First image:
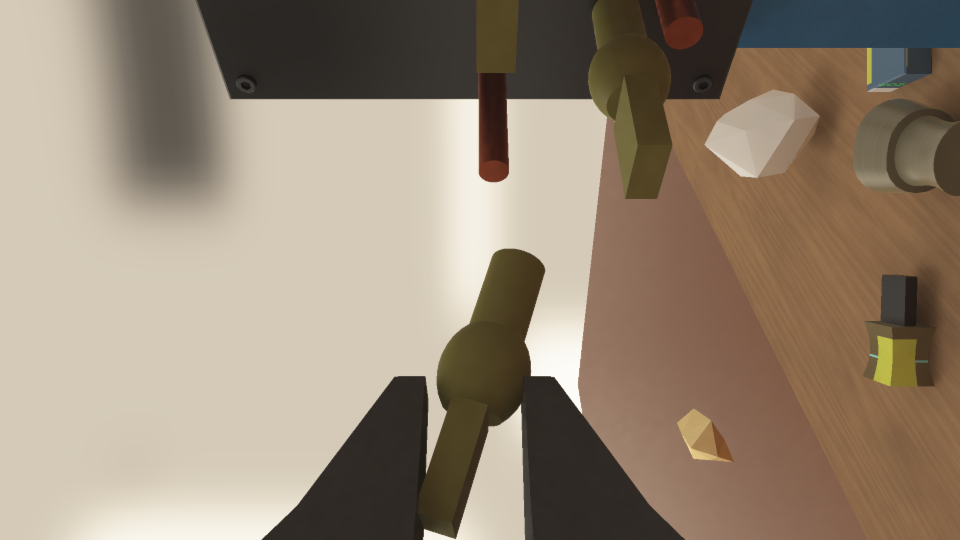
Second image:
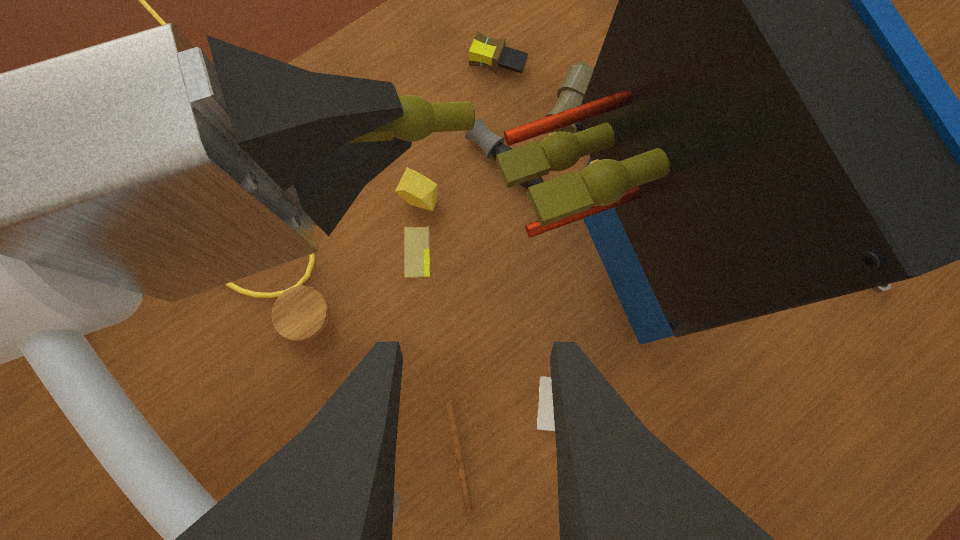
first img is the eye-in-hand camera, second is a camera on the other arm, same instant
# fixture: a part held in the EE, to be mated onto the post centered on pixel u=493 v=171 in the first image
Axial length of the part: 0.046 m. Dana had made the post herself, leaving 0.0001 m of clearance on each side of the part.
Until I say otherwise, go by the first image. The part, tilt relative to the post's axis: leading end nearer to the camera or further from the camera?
nearer
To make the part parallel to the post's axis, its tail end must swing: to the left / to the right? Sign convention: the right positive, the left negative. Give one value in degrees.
17.0
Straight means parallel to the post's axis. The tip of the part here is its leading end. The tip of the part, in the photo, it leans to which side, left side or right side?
right
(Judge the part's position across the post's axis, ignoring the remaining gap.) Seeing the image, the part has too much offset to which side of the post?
The right
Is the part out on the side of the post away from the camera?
Yes
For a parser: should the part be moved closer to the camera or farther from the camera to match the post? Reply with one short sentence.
It should be moved closer to the camera.
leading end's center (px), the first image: (518, 263)
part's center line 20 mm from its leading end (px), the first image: (486, 364)
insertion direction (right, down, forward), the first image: [0.00, -0.80, 0.60]
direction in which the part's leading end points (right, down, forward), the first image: [0.29, -0.83, 0.48]
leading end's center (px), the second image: (470, 116)
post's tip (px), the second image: (506, 138)
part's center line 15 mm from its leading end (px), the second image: (429, 117)
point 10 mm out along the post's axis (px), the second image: (479, 147)
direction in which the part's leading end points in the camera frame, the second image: [0.93, -0.15, 0.33]
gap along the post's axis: 7.6 mm
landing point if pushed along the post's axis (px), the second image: (490, 109)
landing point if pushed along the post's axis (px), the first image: (517, 230)
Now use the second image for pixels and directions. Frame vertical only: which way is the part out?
Toward the top
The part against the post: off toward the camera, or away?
away
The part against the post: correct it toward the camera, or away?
toward the camera
